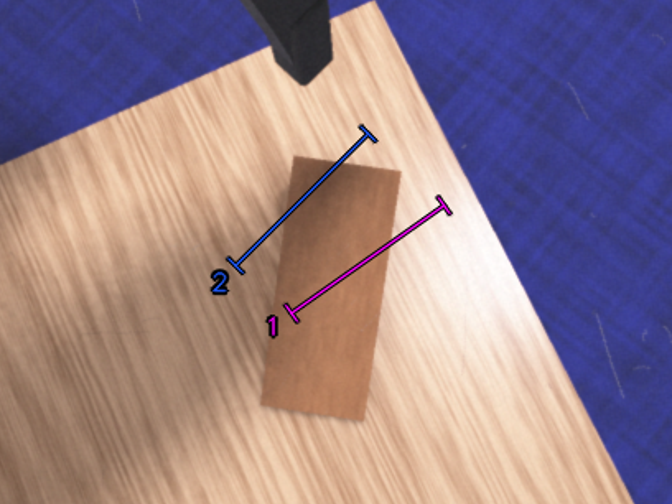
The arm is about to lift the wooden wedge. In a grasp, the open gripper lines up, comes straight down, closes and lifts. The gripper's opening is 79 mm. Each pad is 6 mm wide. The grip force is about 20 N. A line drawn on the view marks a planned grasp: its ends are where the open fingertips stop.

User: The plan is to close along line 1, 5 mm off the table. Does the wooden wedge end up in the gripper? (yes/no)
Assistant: no
